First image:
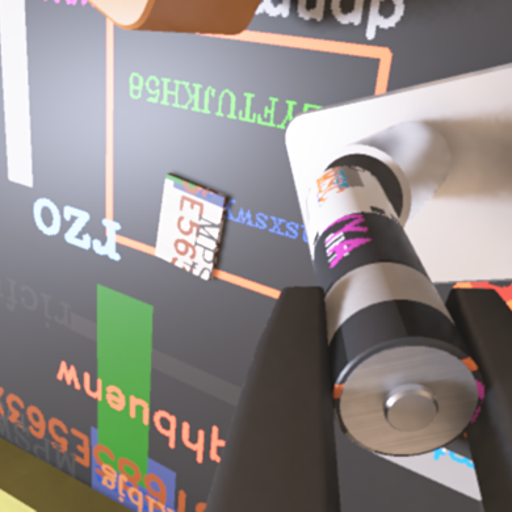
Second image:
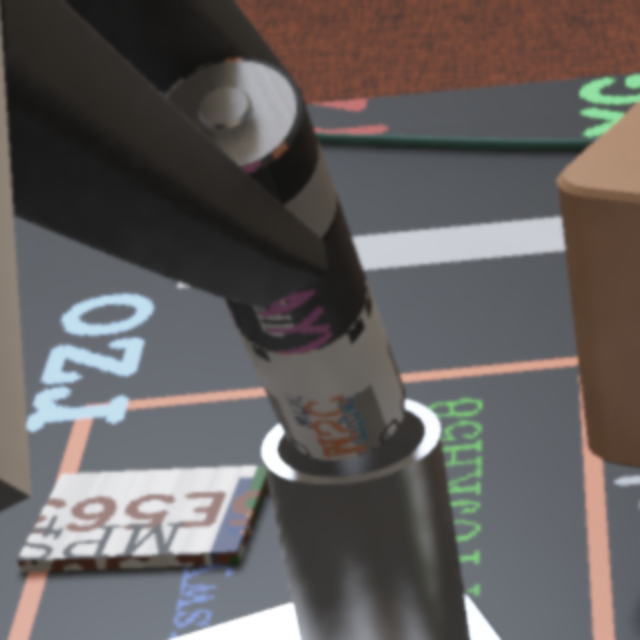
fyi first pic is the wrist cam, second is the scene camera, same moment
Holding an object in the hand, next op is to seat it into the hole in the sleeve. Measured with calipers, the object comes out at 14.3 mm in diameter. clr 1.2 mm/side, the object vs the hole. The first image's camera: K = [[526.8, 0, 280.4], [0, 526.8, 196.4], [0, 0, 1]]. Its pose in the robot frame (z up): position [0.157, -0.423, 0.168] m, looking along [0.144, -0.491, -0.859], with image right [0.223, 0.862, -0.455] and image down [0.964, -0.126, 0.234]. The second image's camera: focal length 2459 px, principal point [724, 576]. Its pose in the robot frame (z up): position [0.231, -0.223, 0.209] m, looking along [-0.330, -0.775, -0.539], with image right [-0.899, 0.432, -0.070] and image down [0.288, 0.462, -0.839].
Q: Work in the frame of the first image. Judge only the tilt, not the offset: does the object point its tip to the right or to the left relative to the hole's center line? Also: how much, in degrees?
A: Left, 27.3 degrees
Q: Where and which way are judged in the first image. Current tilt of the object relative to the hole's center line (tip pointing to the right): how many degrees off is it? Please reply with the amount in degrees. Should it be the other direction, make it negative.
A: -27.3
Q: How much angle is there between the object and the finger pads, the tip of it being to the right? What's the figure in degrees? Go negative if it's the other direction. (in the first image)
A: 0.0
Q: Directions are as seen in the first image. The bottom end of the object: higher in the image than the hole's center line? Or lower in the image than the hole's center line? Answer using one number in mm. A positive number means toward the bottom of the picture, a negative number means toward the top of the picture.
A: 0.3
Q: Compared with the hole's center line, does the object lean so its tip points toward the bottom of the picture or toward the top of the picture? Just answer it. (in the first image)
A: Up
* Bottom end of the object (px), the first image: [344, 202]
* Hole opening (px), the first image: [358, 197]
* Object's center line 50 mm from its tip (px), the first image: [408, 403]
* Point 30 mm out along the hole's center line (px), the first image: [286, 248]
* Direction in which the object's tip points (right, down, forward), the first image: [-0.01, -0.37, 0.93]
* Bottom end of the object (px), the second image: [343, 407]
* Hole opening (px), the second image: [351, 438]
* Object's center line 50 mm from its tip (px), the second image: [227, 114]
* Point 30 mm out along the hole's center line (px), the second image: [307, 188]
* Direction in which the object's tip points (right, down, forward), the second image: [0.08, 0.48, 0.87]
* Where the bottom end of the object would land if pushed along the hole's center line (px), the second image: [347, 432]
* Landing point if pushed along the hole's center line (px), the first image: [350, 198]
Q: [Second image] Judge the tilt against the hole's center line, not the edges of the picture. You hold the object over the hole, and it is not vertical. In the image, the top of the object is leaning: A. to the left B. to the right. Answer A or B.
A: A
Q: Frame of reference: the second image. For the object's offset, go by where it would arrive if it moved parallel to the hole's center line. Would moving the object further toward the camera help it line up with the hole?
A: Yes
